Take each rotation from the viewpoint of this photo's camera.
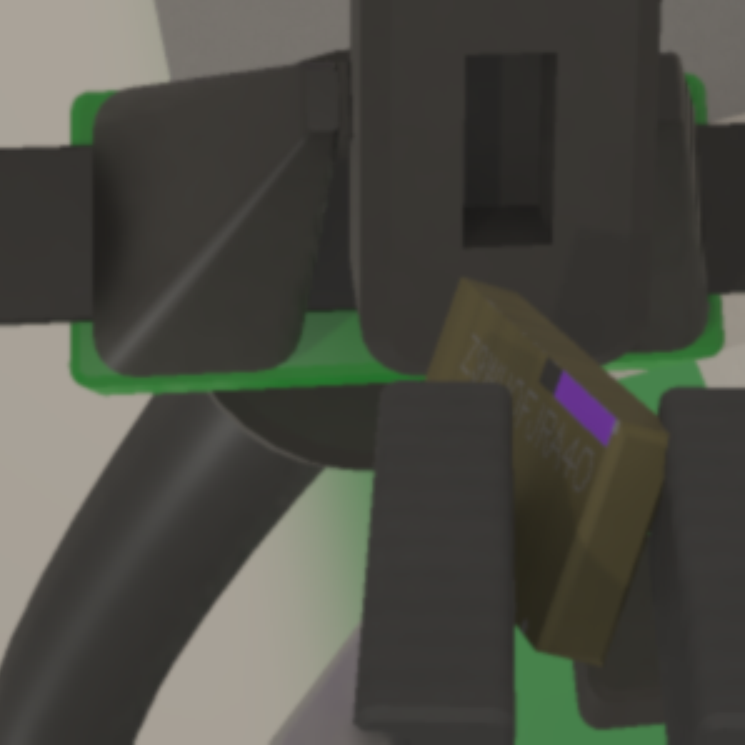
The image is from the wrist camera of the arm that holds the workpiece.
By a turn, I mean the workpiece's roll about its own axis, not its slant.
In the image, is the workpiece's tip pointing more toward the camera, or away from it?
away
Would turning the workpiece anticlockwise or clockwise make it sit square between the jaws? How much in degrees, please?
19 deg anticlockwise
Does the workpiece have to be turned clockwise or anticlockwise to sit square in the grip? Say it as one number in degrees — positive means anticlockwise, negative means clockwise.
19
